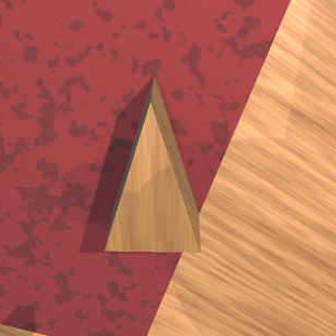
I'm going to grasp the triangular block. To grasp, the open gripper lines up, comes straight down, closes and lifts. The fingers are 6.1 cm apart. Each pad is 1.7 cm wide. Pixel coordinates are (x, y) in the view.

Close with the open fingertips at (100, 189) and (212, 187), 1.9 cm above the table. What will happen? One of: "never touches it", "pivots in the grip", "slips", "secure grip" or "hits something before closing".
secure grip
